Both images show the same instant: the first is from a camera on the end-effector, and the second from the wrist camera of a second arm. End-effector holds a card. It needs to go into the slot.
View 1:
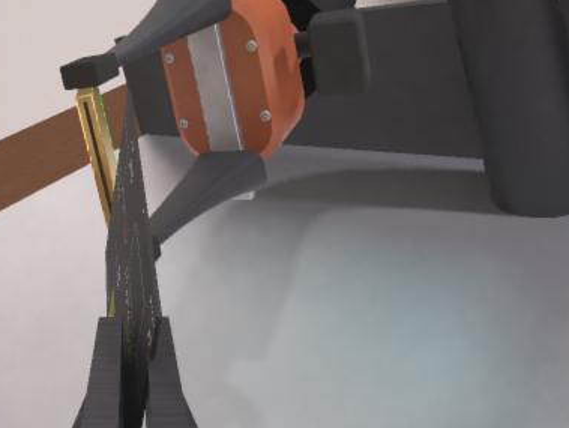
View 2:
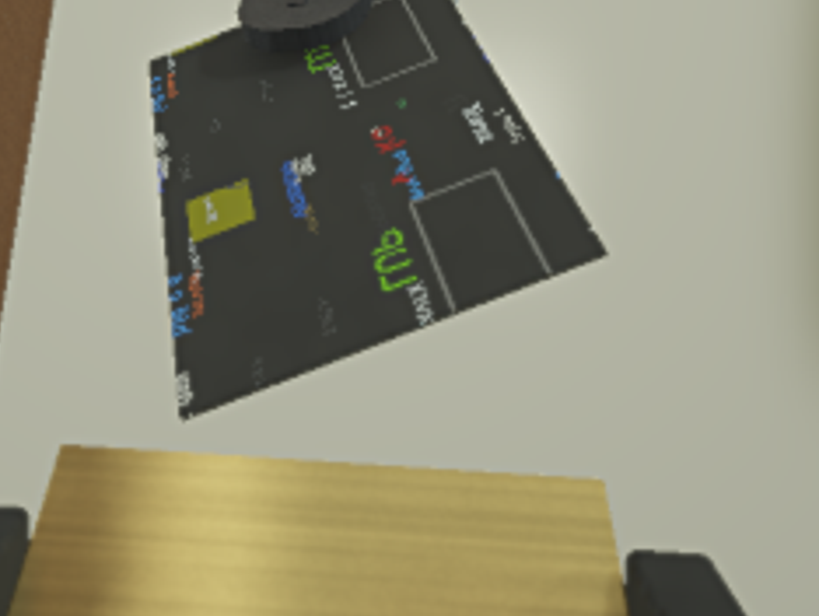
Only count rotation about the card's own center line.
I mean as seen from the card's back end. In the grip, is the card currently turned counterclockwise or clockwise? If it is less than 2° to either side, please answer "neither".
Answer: Clockwise

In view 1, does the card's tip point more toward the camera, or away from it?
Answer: Away
